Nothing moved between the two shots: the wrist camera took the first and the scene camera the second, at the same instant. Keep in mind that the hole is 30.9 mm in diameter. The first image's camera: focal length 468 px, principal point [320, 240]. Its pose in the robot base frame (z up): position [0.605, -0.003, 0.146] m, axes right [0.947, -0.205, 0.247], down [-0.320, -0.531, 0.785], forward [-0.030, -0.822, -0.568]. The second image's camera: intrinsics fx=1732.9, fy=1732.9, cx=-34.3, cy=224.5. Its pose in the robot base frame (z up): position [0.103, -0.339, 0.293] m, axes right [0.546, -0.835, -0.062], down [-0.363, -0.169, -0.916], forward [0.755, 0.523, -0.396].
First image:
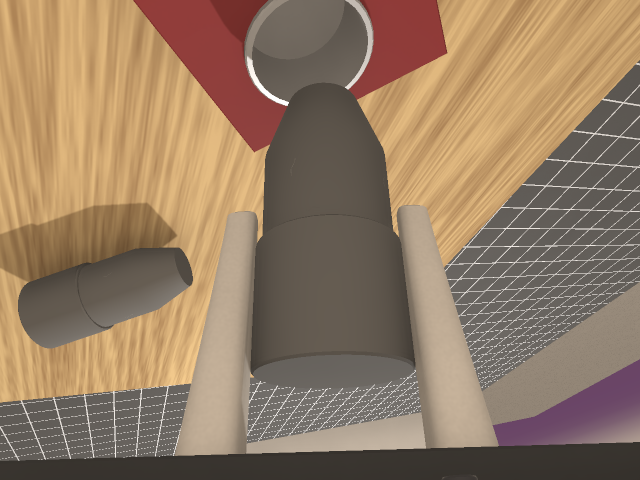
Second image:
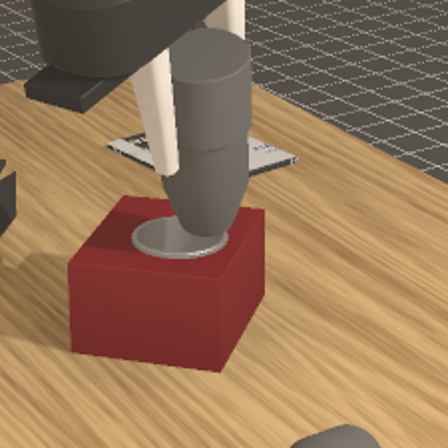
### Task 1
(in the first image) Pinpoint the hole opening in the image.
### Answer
[311, 53]
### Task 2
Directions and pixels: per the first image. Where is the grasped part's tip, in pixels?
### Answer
[323, 109]
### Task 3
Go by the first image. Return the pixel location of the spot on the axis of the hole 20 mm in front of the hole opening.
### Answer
[331, 101]
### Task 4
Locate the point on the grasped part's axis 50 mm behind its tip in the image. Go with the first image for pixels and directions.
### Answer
[329, 280]
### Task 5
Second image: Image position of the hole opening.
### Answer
[179, 234]
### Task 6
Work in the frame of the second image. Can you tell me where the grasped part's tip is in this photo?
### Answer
[206, 220]
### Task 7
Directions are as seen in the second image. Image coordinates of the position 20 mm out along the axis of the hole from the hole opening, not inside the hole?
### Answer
[178, 183]
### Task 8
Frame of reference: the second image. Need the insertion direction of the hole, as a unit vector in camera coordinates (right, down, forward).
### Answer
[0.06, 0.92, 0.40]
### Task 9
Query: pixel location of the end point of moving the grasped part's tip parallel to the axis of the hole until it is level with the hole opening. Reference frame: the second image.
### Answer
[206, 241]
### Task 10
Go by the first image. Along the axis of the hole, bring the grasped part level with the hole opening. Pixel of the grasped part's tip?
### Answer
[315, 90]
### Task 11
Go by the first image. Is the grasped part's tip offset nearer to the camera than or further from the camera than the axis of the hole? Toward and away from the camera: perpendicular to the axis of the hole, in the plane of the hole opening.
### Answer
further
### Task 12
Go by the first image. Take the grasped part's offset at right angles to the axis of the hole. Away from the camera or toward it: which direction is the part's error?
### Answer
Away from the camera.
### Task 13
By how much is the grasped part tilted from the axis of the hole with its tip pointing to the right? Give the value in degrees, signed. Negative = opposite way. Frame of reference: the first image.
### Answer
14.8
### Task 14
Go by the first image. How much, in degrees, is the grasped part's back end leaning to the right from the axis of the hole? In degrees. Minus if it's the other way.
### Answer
-14.8
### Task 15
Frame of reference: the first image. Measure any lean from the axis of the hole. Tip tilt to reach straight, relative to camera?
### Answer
4.0° away from the camera.
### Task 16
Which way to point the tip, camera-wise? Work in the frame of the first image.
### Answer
Away from the camera.
